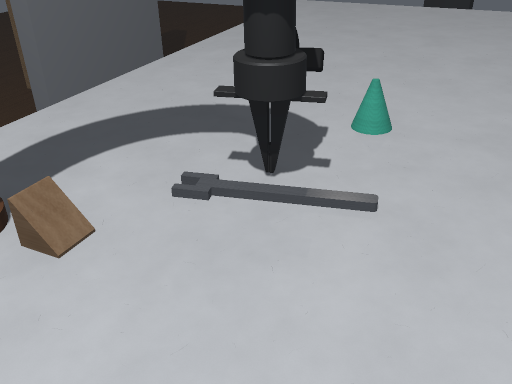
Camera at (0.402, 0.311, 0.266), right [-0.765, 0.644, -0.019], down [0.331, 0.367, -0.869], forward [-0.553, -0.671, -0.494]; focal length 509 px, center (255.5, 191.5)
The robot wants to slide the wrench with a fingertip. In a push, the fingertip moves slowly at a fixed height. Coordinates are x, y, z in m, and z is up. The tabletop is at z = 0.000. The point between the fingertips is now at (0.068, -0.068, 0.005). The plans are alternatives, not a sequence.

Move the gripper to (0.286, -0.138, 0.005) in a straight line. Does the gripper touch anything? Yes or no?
Yes

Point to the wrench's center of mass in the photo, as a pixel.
(264, 192)

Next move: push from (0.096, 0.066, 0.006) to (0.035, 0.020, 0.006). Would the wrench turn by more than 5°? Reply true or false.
true

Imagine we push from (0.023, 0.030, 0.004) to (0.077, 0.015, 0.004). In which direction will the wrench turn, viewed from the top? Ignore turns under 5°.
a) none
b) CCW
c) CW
c

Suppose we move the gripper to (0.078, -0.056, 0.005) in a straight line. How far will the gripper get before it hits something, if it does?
All the way

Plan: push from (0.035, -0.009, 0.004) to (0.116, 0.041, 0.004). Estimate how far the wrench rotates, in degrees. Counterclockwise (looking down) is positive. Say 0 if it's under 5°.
-33

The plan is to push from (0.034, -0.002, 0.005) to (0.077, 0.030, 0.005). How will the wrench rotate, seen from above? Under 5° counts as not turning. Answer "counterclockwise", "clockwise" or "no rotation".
clockwise

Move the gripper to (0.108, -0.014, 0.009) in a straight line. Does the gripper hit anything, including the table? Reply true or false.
true
